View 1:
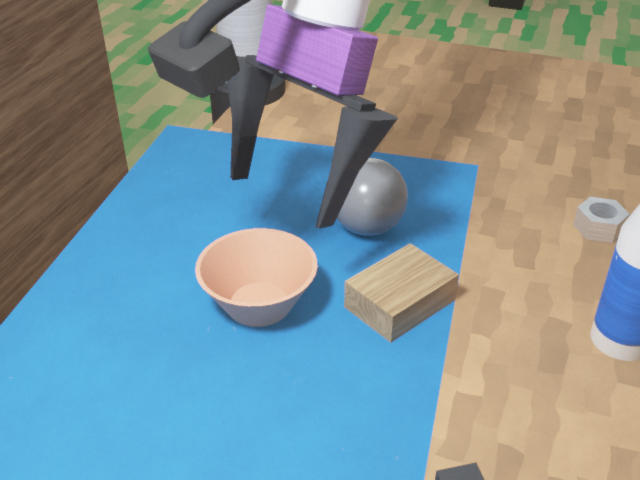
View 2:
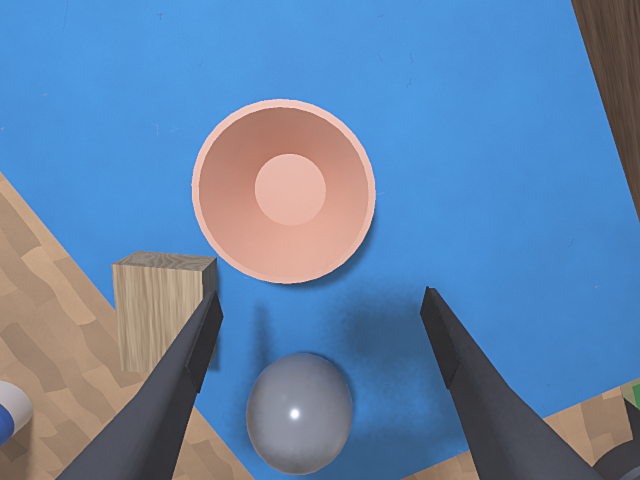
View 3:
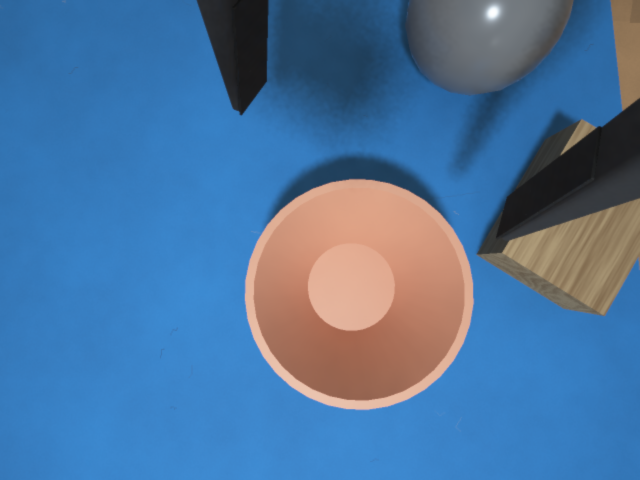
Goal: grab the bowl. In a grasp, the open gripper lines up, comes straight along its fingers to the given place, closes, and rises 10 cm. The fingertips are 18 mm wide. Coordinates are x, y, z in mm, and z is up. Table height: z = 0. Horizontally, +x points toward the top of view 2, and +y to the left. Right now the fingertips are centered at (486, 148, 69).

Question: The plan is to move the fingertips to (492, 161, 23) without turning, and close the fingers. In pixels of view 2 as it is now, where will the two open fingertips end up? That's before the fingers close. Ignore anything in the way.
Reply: (220, 258) and (376, 255)

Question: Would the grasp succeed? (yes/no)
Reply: no

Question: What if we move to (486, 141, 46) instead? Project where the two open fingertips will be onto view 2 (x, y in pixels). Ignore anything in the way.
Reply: (246, 283) and (421, 280)

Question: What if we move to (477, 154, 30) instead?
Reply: (231, 287) and (389, 284)

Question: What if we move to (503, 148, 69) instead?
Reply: (216, 267) and (426, 264)

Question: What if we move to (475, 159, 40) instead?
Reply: (217, 296) and (384, 293)
